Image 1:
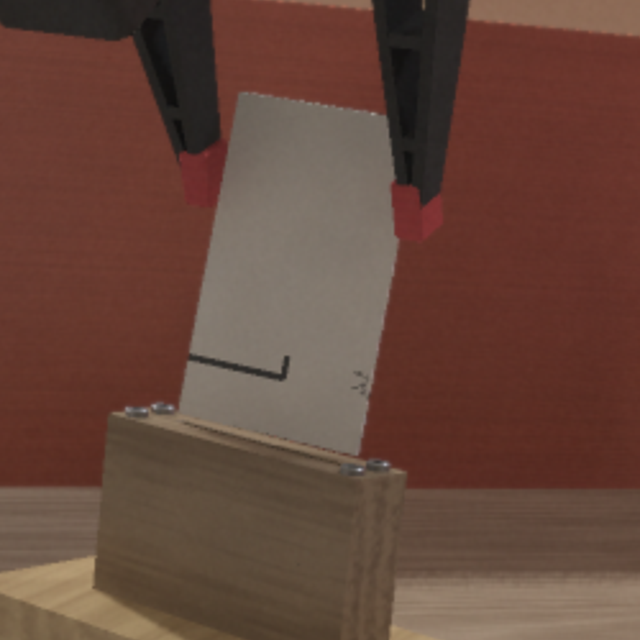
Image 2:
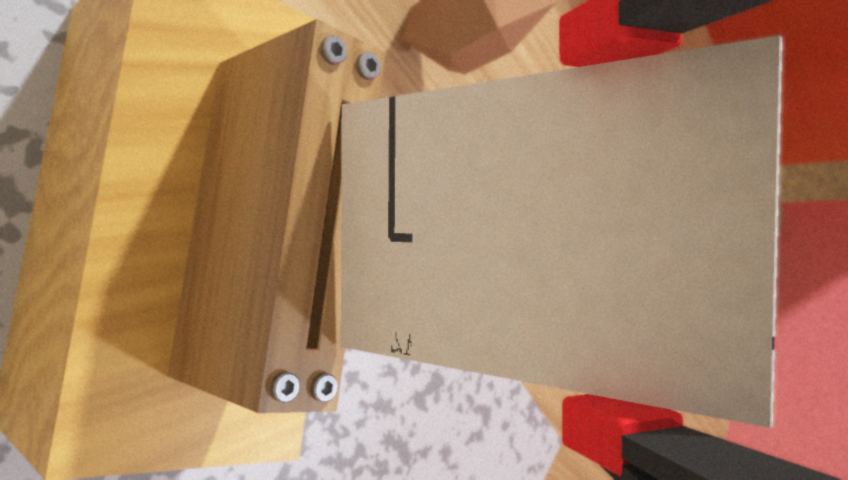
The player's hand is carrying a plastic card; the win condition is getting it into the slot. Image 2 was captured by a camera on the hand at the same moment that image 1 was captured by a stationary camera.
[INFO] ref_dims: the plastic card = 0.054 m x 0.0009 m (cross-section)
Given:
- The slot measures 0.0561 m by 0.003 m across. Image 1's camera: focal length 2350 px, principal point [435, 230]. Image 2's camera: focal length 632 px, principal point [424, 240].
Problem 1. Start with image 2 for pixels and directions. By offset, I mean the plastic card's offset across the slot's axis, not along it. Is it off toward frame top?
No
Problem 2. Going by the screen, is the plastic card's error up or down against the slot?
The error is down on the screen.
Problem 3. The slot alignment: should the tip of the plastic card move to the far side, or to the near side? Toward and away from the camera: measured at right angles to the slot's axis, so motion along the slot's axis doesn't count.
near side
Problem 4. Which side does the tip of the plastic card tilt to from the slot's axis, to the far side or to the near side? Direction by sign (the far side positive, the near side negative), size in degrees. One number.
-8
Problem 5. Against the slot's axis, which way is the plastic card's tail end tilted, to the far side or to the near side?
far side
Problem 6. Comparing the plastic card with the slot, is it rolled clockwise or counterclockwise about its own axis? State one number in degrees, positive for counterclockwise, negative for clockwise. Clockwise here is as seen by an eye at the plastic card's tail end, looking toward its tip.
10
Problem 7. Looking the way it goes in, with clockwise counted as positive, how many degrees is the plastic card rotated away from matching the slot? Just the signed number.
-10
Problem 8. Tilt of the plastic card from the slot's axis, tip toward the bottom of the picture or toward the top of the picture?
up
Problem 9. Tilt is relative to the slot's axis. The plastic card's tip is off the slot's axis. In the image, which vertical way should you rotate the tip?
Down
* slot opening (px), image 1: [259, 442]
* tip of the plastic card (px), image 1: [266, 434]
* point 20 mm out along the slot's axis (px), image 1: [266, 365]
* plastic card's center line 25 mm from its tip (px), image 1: [284, 338]
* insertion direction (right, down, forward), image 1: [-0.10, 0.99, 0.10]
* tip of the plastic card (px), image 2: [342, 226]
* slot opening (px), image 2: [330, 222]
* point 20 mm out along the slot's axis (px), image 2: [388, 221]
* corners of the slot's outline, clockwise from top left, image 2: [342, 100], [352, 104], [318, 349], [307, 348]
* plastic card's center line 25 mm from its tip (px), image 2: [429, 227]
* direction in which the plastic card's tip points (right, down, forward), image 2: [-0.78, -0.02, 0.63]
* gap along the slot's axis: 2 mm
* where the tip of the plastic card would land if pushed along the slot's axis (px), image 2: [337, 226]
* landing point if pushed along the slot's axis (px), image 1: [265, 441]
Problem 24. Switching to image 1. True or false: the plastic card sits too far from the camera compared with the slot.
True
